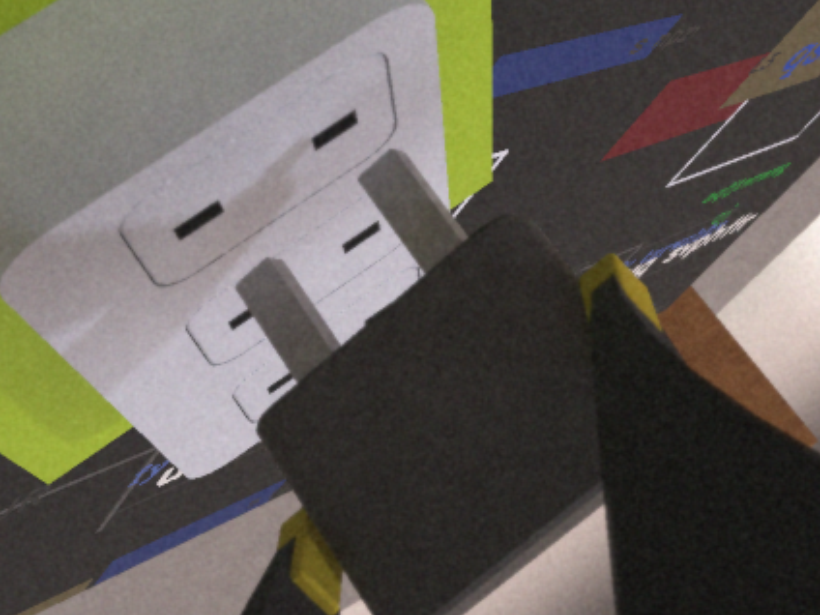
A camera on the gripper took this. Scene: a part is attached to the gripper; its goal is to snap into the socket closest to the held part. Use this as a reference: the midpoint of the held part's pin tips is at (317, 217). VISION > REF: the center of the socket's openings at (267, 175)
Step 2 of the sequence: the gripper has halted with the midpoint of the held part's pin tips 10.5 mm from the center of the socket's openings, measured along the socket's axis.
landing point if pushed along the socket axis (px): (273, 157)
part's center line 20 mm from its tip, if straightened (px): (405, 340)
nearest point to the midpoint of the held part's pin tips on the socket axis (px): (310, 235)
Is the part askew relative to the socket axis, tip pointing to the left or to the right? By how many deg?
1° right
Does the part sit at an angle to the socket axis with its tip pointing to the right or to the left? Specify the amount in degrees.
1° right
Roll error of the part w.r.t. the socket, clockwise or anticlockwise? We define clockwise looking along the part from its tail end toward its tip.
anticlockwise
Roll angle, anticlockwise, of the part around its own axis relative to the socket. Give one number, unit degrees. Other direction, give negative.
23
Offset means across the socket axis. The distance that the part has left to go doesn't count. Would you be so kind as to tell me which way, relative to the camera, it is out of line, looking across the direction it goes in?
Toward the camera
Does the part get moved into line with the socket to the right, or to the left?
left
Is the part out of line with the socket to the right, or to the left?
right
